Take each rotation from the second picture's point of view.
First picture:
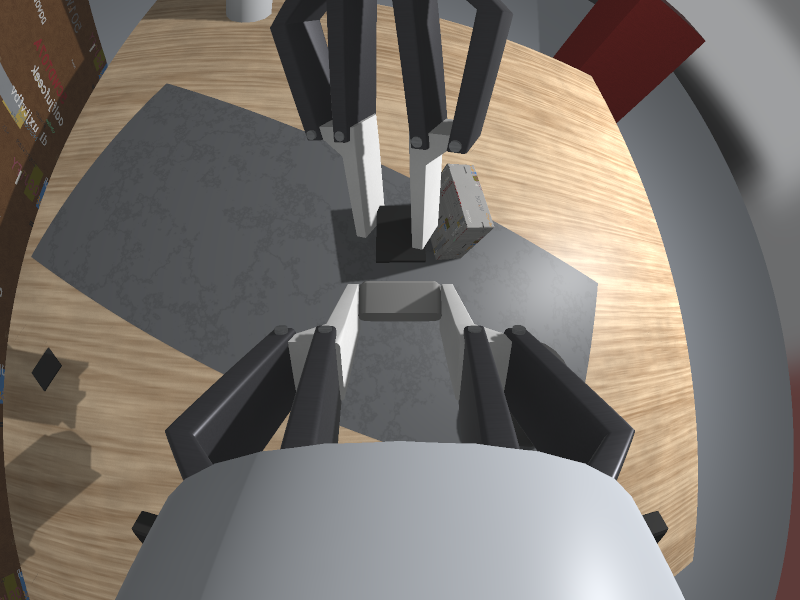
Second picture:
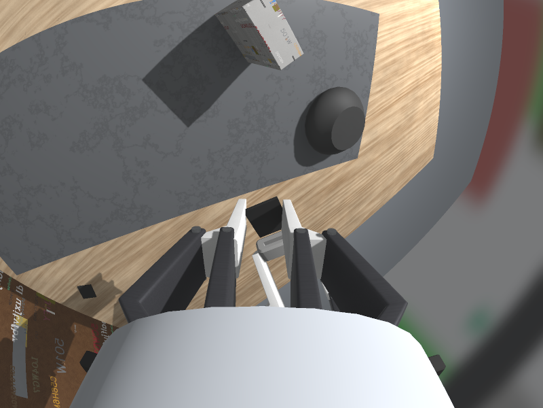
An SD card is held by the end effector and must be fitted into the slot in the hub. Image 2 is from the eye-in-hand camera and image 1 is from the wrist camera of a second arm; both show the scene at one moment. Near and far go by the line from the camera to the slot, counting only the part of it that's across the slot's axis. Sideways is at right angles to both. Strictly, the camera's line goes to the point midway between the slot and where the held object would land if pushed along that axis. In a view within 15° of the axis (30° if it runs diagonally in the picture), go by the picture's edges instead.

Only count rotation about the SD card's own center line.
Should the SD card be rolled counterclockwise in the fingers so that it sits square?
no
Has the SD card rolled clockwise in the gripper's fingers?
no
